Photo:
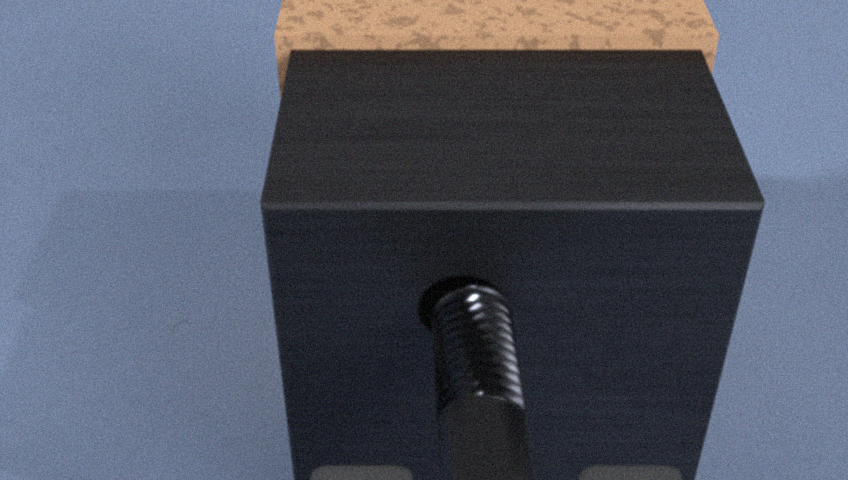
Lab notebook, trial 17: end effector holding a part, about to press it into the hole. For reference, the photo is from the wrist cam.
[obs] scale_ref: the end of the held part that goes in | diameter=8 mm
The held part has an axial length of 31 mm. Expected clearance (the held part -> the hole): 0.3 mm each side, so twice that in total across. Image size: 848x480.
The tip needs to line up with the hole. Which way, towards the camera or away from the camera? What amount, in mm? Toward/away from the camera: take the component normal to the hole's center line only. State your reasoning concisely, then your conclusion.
Tip at (472, 313), hole at (461, 308)
Gap along the axis ≈ 0.2 mm
Pushed straight in, it lands at (472, 312)
Its miss has a component of 3.8 px away from the camera
Scale that way ≈ 7.6 px/mm
Offset = 3.8 / 7.6 = 0.5 mm
Answer: 0.5 mm towards
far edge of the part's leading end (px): (473, 342)
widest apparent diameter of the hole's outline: 88 px
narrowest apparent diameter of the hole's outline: 65 px
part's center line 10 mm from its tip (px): (478, 388)
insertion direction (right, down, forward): [0.00, -0.63, 0.78]
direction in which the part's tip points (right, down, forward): [-0.02, -0.62, 0.78]
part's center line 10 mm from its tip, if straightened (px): (476, 390)
